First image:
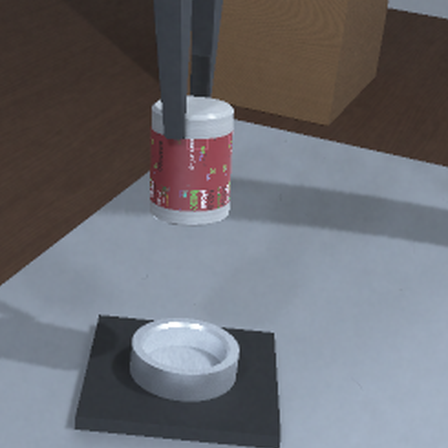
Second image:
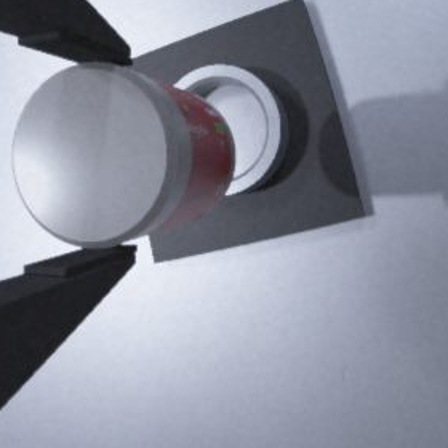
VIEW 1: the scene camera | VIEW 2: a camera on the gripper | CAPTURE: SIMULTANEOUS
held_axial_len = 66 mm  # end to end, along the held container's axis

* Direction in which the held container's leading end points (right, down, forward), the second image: [0.43, -0.05, 0.90]
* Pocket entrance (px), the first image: (185, 345)
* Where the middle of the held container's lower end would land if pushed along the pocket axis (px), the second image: (237, 166)
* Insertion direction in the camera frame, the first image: [-0.10, 0.91, 0.40]

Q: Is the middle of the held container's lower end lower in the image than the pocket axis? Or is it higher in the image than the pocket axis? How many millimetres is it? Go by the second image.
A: 15 mm lower
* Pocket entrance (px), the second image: (216, 129)

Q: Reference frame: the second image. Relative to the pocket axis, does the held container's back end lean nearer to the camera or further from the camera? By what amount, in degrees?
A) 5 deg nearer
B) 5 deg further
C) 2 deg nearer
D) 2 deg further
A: A

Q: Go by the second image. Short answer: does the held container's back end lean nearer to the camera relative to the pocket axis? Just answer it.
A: Yes

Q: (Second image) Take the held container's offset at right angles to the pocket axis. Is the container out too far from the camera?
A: No

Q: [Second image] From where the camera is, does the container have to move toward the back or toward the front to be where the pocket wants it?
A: back
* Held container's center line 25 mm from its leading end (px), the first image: (190, 173)
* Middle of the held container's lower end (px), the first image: (189, 213)
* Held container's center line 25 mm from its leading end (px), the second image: (146, 156)
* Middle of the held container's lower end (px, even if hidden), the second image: (172, 157)
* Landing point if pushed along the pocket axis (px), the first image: (177, 327)
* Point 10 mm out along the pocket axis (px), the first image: (187, 330)
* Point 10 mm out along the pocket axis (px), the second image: (208, 127)

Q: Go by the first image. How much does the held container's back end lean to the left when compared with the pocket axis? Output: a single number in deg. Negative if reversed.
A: 4

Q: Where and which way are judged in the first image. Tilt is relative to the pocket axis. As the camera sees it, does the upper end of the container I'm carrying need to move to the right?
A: Yes
